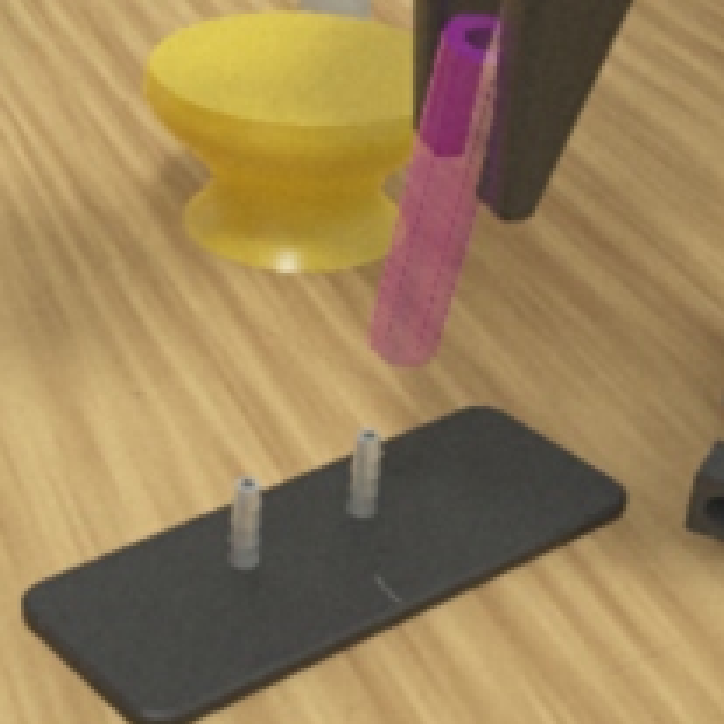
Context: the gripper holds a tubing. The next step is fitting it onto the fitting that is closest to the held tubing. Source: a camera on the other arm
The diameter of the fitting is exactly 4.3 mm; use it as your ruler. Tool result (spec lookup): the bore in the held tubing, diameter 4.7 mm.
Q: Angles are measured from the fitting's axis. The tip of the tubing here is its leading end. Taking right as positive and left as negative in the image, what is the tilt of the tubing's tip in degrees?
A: -6°
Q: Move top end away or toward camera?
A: away
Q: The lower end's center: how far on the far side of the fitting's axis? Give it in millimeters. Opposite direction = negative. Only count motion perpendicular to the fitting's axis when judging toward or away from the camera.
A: 0.9
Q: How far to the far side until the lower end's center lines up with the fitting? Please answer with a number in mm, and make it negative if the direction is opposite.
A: -0.9
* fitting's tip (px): [368, 435]
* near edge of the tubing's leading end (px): [399, 368]
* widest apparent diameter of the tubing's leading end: 70 px
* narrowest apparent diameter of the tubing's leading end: 48 px
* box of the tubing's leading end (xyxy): [367, 319, 436, 369]
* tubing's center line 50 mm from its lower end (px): [480, 51]
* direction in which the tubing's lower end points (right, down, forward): [-0.09, 0.68, 0.73]
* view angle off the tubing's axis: 46°
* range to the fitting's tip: 26.7 cm
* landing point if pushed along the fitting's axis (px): [393, 434]
